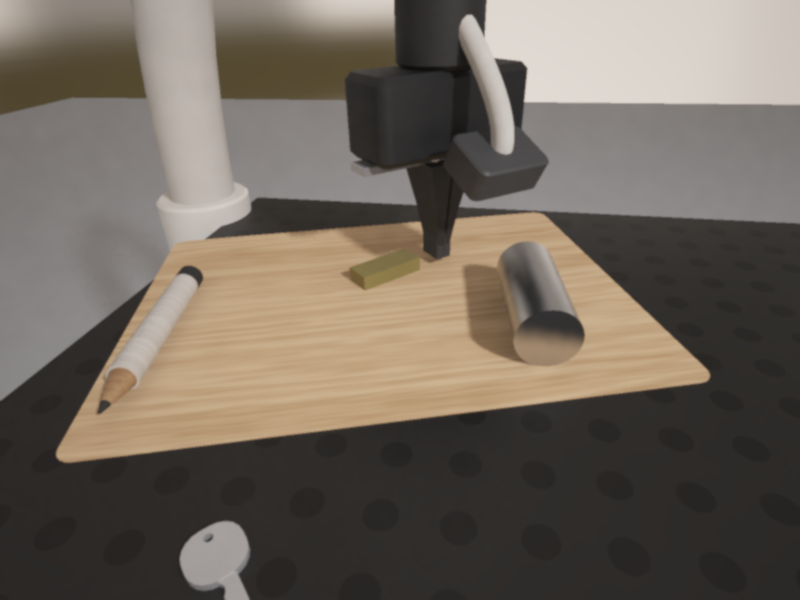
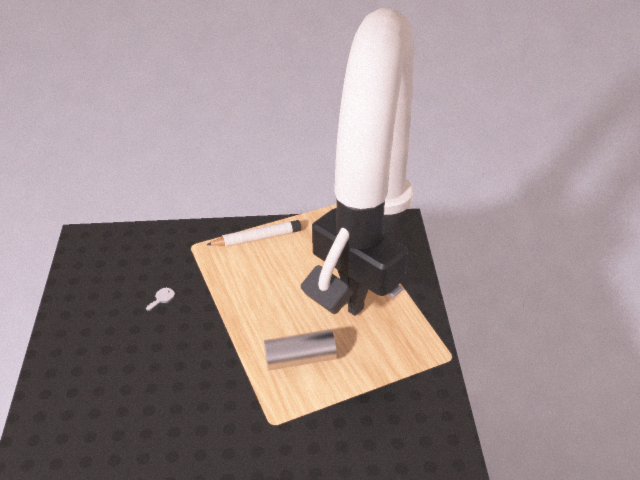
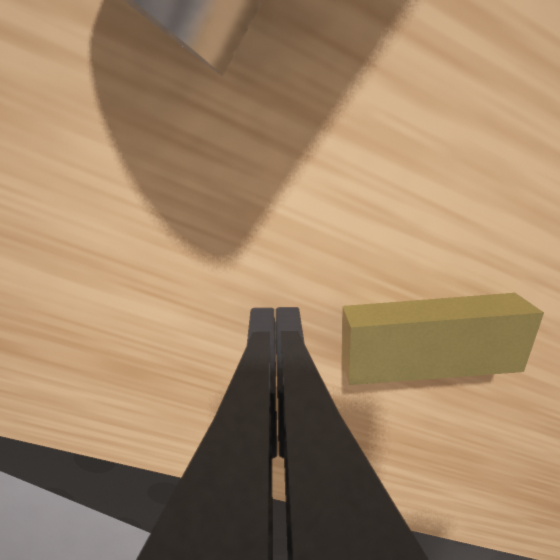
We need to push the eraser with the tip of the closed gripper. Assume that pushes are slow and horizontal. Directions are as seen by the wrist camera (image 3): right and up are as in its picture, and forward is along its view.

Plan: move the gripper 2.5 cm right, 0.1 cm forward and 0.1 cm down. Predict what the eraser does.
It slides along with almost no turn.
